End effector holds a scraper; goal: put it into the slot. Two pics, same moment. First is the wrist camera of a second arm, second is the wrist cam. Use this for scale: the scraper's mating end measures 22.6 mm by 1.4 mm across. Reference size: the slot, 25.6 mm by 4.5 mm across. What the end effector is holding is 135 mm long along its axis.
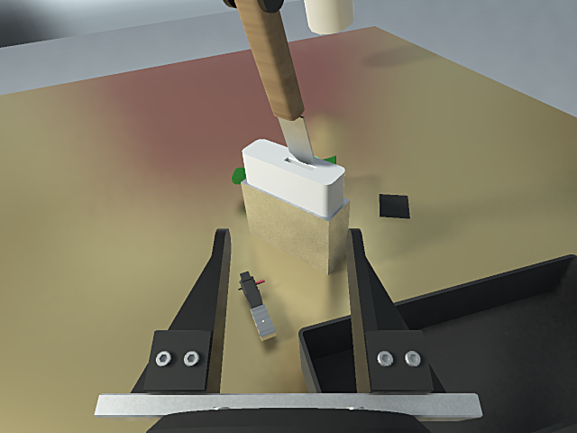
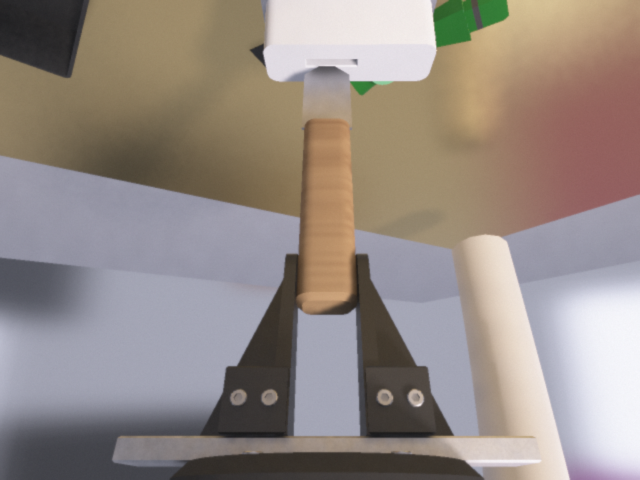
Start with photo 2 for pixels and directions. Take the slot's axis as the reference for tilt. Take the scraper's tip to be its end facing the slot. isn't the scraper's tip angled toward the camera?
no

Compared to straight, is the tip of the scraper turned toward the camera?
No

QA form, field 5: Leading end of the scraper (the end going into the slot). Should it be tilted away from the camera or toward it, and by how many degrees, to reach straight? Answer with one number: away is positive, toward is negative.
-16.8°

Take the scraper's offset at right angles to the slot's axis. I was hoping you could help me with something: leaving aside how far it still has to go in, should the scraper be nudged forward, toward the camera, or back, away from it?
forward

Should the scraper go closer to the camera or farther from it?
Closer

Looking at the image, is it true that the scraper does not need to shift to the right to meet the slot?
No

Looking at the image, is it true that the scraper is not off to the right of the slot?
Yes

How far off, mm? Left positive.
2.3 mm
